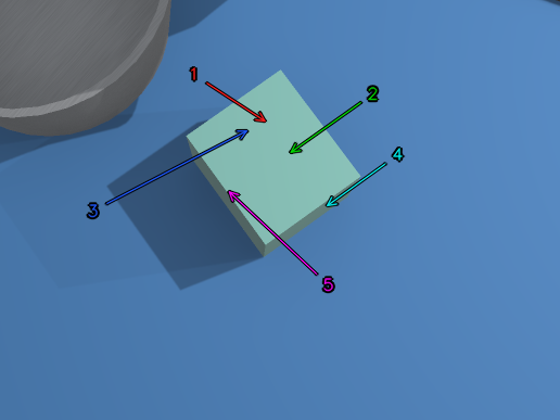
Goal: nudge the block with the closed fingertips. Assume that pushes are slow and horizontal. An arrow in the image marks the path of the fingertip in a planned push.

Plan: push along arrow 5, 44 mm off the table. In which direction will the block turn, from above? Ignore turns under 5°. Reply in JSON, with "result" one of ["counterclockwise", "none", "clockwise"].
{"result": "clockwise"}
